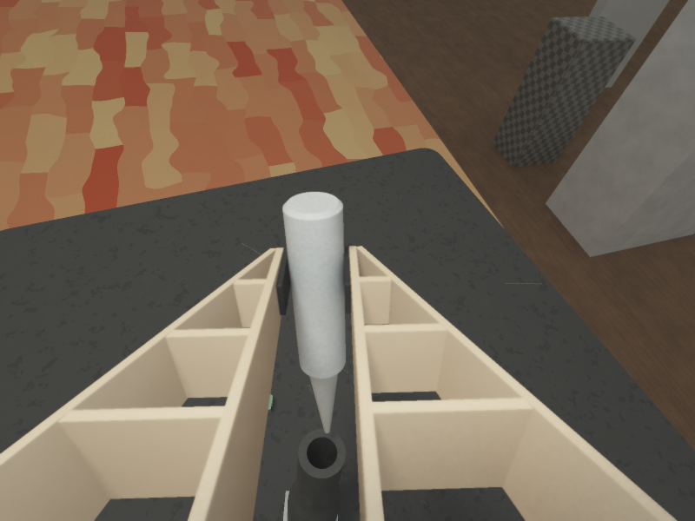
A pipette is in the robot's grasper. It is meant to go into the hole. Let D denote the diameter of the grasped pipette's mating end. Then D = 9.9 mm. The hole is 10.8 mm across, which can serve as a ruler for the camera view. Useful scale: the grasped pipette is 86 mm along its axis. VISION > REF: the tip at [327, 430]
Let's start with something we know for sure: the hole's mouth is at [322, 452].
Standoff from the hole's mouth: 8.1 mm
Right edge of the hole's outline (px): [337, 455]
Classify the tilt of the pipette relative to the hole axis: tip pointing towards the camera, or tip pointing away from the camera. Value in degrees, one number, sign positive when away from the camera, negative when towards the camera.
-9
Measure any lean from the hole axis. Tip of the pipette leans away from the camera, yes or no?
No
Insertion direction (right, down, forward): [-0.11, 0.73, 0.68]
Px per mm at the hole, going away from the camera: 3.0
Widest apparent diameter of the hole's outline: 32 px
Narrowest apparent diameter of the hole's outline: 30 px
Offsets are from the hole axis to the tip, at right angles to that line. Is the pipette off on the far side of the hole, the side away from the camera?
Yes
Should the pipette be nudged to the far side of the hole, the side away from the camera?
No
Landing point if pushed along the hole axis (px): [325, 440]
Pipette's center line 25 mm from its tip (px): [324, 382]
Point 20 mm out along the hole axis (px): [326, 427]
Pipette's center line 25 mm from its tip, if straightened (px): [333, 394]
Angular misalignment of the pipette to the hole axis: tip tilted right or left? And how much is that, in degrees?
8° right
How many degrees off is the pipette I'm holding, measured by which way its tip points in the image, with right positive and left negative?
8°
